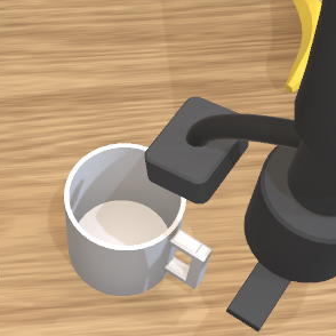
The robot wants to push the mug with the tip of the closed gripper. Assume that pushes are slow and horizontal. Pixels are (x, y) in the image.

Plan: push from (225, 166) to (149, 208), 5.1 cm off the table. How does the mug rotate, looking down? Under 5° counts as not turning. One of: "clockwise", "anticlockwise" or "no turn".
no turn
